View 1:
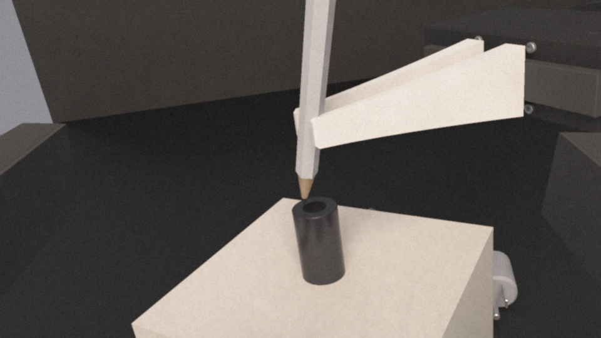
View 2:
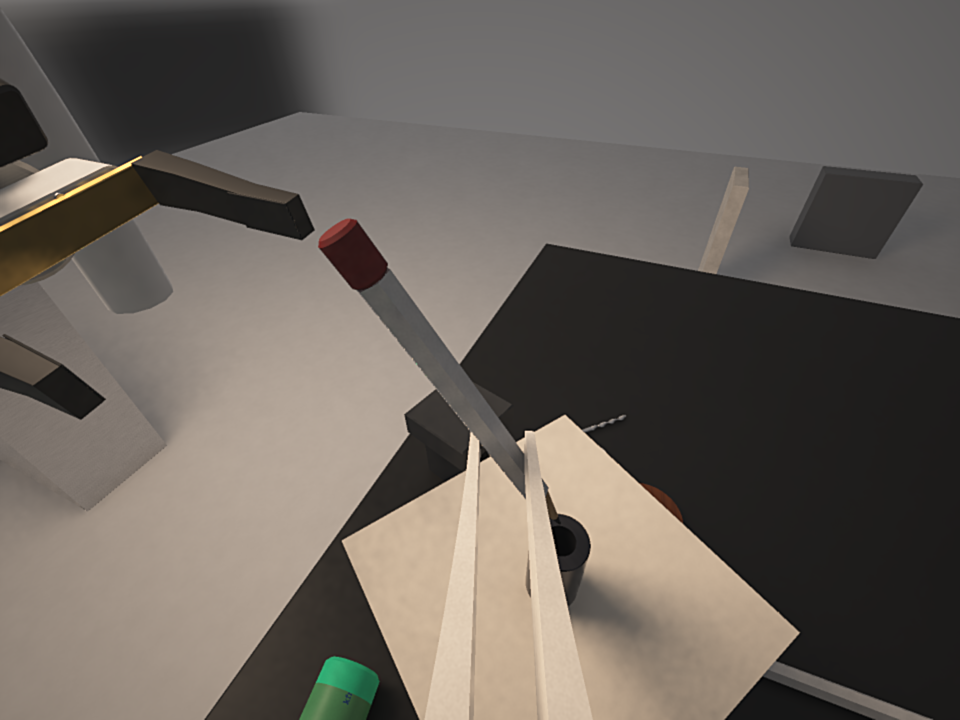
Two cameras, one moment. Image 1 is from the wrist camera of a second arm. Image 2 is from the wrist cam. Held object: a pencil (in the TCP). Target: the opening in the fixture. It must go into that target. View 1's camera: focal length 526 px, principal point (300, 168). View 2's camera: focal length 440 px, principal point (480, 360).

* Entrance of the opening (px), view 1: (314, 206)
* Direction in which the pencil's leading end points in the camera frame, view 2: [0.46, 0.68, 0.57]
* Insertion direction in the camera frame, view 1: [0.14, 0.91, 0.38]
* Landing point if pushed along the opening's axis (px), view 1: (304, 210)
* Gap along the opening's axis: 3.4 mm
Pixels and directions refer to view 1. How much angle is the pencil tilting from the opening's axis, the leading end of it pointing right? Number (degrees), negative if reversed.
-8.7
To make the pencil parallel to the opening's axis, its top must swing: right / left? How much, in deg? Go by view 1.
Left, 8.7°
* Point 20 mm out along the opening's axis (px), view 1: (309, 170)
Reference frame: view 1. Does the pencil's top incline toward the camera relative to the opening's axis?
Yes
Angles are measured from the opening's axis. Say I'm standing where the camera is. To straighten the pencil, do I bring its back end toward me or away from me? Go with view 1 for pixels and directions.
Away
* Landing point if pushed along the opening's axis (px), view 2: (558, 527)
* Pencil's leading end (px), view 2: (559, 523)
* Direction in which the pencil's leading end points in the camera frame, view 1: [-0.05, 0.68, 0.73]
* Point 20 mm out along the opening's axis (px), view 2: (566, 513)
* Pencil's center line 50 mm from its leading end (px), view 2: (504, 451)
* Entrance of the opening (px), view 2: (560, 540)
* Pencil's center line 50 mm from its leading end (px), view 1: (310, 130)
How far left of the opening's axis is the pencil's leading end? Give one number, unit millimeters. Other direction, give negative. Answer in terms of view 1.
5.0
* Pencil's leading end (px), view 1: (303, 204)
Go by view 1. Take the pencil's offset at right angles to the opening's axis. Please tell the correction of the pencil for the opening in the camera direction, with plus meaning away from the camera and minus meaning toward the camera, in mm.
+1.9 mm
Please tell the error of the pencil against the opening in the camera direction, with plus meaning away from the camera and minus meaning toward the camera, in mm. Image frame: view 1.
-1.9 mm
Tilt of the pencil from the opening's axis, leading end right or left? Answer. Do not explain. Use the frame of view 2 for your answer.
Right
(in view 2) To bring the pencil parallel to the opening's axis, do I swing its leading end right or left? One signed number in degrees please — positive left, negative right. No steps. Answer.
25.5
